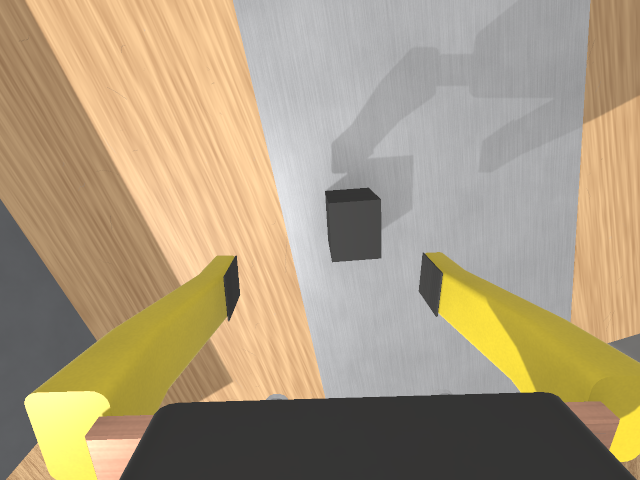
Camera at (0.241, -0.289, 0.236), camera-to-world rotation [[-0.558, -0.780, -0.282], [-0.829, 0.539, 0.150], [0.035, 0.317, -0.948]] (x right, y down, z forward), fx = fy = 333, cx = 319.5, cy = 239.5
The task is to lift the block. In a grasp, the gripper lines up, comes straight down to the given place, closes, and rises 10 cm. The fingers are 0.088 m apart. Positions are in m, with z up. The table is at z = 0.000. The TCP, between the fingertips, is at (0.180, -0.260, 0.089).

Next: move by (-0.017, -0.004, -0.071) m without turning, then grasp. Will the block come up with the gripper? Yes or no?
Yes

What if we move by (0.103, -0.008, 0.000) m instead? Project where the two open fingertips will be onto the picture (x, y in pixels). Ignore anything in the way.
(88, 64) and (315, 65)

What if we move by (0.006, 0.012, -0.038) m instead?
(229, 251) and (377, 248)

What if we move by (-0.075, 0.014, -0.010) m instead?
(303, 378) and (453, 374)

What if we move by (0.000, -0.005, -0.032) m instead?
(256, 247) and (410, 245)
